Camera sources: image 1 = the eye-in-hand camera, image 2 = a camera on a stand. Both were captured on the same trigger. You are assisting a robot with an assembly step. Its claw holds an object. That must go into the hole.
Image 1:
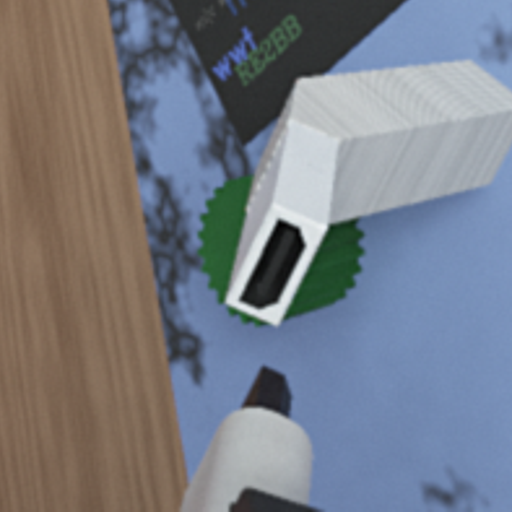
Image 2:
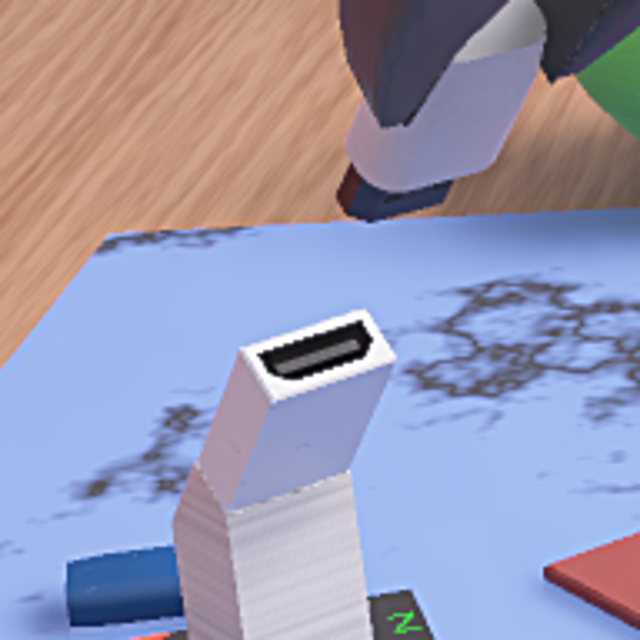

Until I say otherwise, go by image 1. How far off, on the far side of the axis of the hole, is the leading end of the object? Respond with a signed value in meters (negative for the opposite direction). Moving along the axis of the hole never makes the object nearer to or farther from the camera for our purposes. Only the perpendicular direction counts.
-0.0009
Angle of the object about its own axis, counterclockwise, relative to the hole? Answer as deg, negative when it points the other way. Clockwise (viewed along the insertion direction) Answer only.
-1
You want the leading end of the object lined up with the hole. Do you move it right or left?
left
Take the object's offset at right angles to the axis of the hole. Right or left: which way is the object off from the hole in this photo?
It's off to the right.
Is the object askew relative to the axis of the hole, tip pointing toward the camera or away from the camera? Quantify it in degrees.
away, 2°
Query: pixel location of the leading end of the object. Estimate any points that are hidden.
(256, 419)
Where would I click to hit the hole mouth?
(274, 267)
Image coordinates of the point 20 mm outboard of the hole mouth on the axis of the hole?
(256, 362)
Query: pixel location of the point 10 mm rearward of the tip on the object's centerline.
(246, 483)
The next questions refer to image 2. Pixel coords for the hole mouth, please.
(319, 353)
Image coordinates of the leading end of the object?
(396, 199)
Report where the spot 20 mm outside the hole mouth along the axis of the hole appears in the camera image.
(359, 253)
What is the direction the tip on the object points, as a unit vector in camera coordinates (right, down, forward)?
[-0.25, 0.55, 0.80]
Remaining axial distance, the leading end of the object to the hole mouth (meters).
0.0308 m
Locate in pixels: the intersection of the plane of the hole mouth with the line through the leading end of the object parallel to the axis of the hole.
(331, 356)
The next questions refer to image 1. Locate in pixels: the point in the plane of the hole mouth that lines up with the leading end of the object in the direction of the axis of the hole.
(284, 263)
